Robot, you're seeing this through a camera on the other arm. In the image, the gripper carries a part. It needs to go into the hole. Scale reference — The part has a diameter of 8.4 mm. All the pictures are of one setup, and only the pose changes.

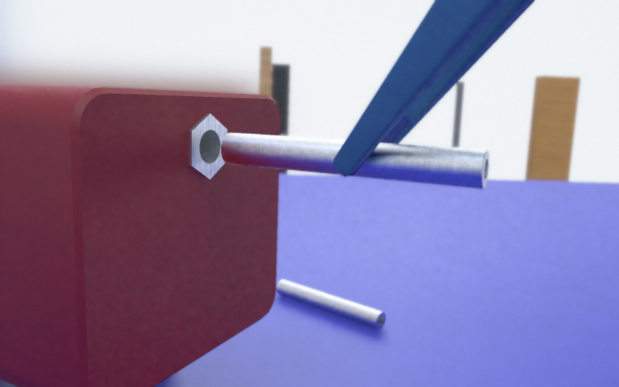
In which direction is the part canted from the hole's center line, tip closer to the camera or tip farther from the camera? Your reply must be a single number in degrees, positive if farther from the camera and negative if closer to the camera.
0

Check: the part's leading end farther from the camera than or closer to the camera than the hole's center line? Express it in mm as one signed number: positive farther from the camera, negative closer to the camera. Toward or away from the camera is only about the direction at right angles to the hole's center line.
0

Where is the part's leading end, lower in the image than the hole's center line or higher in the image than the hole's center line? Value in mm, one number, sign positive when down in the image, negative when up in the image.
0

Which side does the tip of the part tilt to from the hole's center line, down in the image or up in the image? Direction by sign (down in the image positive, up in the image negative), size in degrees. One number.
0

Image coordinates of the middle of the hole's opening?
(210, 146)

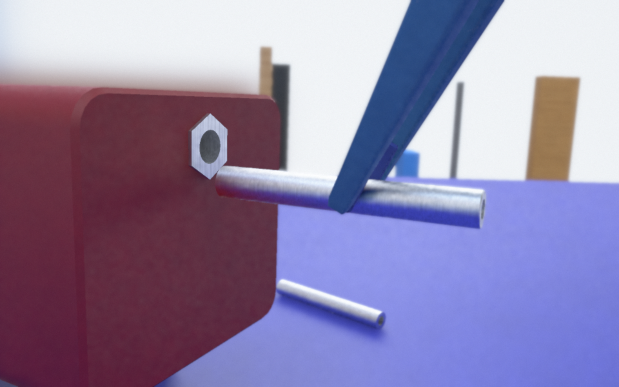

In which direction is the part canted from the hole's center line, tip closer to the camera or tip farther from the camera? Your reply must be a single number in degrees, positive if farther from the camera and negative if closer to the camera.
-1

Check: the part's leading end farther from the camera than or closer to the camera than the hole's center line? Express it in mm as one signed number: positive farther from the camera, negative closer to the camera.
-2

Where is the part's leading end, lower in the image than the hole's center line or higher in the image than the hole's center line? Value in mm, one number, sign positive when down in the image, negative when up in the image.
+9

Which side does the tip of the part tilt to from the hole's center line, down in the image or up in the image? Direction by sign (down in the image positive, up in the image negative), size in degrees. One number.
0

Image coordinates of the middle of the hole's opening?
(210, 146)

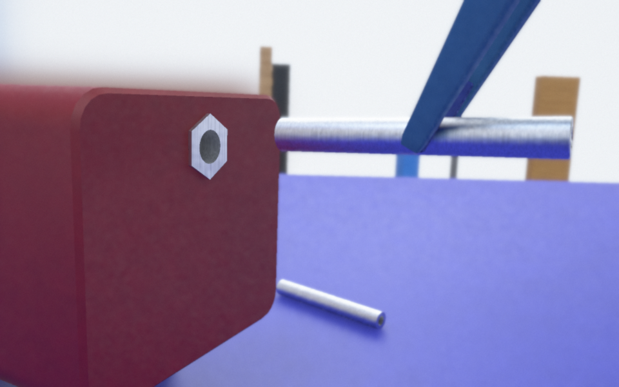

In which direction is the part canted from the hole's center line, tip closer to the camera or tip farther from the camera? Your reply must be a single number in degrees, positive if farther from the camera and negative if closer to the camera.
+1

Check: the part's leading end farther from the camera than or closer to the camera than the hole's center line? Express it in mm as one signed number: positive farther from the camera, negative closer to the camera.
0

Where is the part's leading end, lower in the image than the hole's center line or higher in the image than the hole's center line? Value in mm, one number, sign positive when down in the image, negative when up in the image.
-5

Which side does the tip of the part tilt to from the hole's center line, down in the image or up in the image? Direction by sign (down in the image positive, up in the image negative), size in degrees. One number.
+3

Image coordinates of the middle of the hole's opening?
(210, 146)

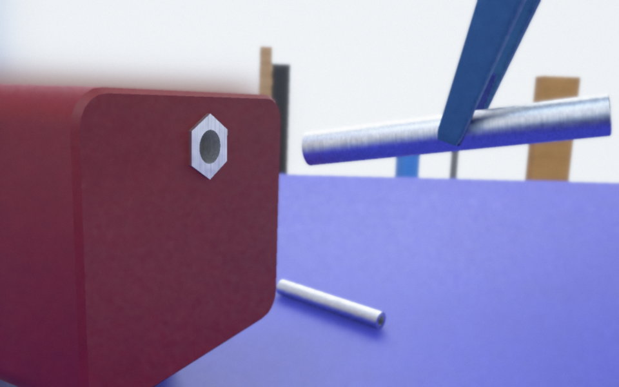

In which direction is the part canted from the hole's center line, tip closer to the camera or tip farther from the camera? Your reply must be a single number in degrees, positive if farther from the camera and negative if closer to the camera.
-1

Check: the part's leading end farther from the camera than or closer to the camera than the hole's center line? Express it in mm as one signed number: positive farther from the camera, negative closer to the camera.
+1

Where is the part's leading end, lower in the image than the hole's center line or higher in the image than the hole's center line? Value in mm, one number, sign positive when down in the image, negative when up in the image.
-2

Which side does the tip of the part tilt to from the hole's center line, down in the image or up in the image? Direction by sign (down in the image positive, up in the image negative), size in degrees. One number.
+10

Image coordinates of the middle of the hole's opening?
(210, 146)

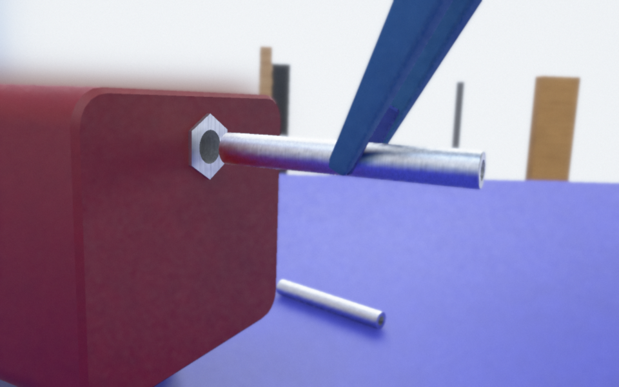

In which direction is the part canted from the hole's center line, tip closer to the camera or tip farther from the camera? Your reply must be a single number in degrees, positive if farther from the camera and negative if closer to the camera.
0

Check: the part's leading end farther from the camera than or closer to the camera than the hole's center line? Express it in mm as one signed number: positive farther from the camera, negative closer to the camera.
0

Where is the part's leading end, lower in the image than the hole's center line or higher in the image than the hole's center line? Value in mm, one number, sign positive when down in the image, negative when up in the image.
0

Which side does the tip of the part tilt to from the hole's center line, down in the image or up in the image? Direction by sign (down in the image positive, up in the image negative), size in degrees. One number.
0

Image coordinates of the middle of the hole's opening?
(210, 146)

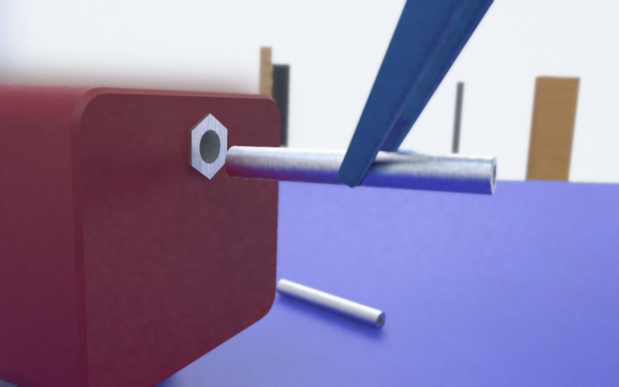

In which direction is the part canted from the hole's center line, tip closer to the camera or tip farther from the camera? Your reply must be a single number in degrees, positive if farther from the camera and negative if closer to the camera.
0

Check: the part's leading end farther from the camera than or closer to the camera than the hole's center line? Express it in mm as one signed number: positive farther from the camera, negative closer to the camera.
0

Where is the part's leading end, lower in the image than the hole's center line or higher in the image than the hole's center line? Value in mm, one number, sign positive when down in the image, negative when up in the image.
+3

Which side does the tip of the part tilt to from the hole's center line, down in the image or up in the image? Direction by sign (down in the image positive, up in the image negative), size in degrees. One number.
+2

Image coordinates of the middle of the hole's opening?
(210, 146)

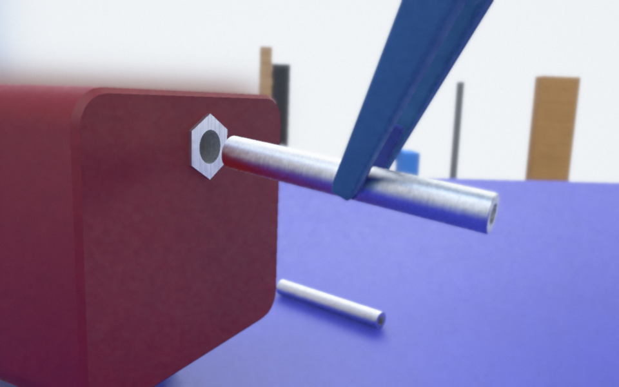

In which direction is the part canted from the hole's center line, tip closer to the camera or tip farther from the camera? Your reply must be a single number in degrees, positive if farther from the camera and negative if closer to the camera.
+3

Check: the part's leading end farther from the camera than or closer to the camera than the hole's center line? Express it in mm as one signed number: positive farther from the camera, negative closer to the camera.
-5

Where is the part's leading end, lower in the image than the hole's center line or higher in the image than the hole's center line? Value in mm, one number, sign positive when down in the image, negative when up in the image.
+1

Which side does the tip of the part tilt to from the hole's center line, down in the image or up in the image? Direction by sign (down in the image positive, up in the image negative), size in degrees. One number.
-7

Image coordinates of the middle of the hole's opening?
(210, 146)

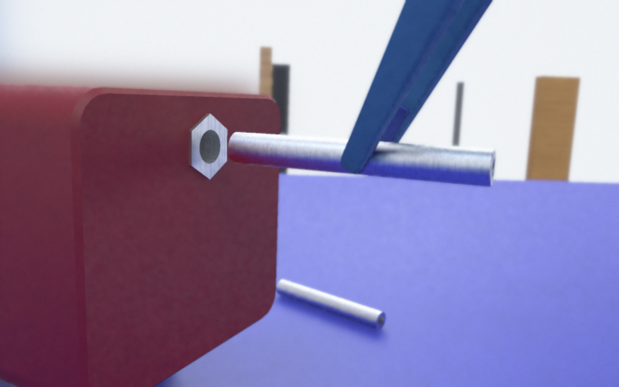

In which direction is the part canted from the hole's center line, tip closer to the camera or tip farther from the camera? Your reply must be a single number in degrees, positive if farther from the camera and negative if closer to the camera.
-2

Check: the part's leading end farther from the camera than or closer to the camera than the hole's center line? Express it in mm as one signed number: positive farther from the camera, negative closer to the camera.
+2

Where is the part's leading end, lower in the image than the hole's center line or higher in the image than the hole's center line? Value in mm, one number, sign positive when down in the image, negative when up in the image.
0

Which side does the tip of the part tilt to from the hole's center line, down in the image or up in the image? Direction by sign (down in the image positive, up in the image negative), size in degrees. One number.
0

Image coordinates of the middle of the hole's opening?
(210, 146)
